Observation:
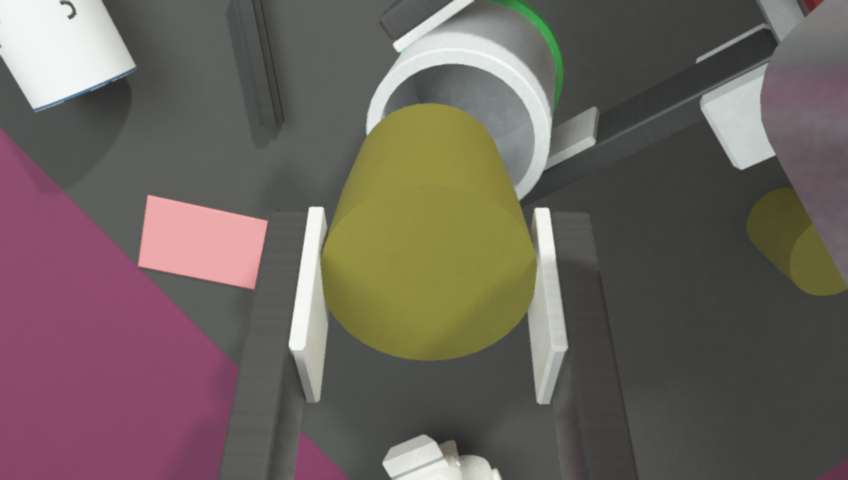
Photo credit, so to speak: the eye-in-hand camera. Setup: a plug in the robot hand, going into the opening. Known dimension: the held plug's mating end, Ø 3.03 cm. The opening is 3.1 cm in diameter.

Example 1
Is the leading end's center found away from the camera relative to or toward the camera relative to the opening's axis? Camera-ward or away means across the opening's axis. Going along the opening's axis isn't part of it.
away
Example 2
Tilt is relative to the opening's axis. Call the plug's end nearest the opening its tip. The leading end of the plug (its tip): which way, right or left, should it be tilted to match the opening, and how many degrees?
Right, 10°
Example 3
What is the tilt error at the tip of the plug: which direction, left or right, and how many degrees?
Left, 10°
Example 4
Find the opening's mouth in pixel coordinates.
(455, 140)
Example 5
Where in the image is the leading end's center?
(429, 170)
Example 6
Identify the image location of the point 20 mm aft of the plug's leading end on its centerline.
(428, 227)
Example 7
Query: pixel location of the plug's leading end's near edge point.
(453, 107)
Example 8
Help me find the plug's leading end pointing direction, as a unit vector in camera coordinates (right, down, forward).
[0.01, -0.56, 0.83]
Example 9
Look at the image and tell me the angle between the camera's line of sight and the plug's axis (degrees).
28°
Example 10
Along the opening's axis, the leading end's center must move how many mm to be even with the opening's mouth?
9.9 mm
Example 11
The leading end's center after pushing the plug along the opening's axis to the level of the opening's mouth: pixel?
(438, 148)
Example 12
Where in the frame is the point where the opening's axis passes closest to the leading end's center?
(447, 162)
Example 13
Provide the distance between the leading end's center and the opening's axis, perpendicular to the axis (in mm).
4.0 mm
